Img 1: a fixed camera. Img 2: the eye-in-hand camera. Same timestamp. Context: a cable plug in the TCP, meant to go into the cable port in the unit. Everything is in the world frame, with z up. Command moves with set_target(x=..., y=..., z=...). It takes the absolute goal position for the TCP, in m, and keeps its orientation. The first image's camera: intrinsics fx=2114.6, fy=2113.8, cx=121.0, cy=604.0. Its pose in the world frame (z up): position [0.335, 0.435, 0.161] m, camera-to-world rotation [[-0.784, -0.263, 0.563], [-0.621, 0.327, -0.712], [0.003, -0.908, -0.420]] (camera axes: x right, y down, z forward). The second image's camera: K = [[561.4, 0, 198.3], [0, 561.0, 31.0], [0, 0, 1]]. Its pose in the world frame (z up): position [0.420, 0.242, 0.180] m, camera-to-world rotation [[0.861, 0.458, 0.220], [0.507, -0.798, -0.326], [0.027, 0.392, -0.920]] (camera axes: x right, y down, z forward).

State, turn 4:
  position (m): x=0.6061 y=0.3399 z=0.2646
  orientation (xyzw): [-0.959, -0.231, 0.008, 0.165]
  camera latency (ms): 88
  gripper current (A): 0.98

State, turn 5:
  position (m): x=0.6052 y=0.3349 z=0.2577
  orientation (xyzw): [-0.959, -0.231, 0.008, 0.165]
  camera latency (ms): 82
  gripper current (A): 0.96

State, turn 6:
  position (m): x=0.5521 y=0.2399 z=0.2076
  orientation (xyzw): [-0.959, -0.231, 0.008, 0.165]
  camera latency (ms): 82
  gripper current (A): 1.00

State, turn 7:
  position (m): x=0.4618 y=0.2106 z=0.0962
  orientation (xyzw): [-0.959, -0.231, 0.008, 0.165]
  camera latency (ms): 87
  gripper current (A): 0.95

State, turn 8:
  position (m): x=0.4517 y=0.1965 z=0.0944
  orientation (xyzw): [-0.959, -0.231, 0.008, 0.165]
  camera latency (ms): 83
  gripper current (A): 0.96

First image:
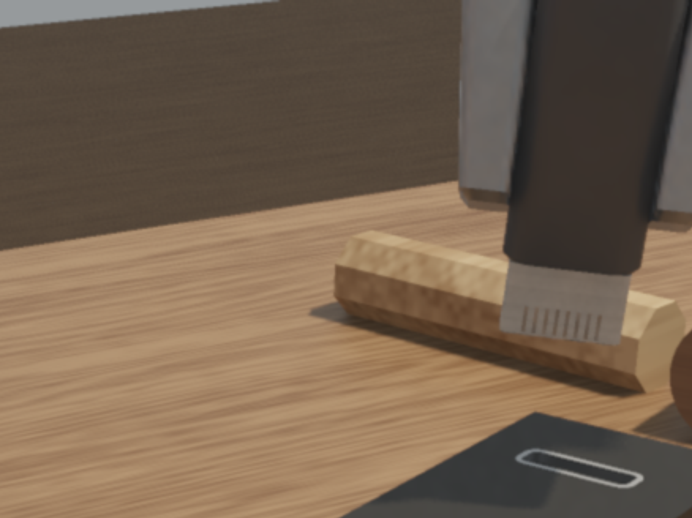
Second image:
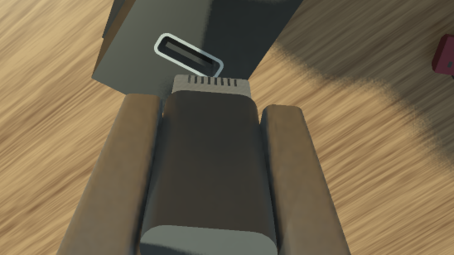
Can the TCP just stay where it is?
set_target(x=0.4517, y=0.1965, z=0.0944)
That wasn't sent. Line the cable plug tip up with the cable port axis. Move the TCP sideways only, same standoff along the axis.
set_target(x=0.4492, y=0.1920, z=0.0944)
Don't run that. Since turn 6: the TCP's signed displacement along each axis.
x=-0.1004 y=-0.0434 z=-0.1132
